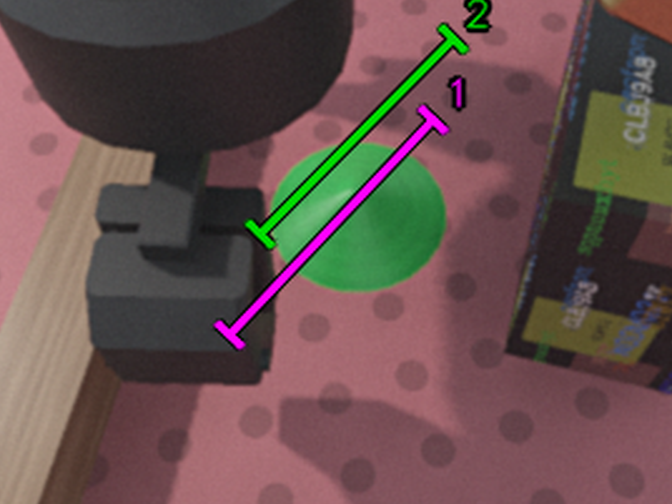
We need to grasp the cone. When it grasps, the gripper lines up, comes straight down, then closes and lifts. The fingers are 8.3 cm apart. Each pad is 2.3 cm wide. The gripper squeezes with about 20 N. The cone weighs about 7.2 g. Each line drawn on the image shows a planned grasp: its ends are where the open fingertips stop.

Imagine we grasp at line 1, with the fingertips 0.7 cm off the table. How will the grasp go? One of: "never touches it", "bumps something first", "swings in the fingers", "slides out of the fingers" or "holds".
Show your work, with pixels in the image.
Open fingertips: (229, 334) and (433, 119)
Way in: clear.
The fingers overlap it by 0.5 cm from their tips.
They meet a corner or a slope.
That's too steep for friction to hold.
Answer: slides out of the fingers
